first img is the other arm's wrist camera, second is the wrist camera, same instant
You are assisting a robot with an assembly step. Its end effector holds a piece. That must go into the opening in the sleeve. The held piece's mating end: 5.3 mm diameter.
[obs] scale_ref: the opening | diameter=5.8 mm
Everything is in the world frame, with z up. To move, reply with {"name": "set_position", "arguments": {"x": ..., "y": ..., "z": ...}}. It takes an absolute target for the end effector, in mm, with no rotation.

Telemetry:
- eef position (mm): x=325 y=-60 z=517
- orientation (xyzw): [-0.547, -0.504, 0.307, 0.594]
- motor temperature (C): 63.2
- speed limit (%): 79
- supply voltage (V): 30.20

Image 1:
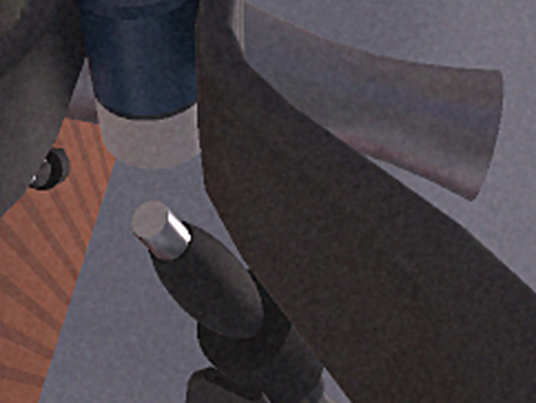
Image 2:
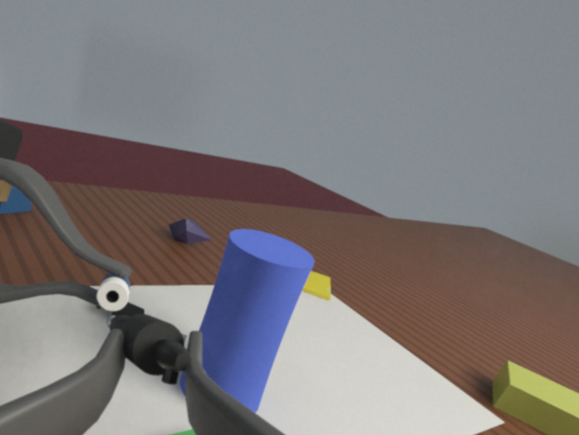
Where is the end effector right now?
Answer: x=325 y=-60 z=517
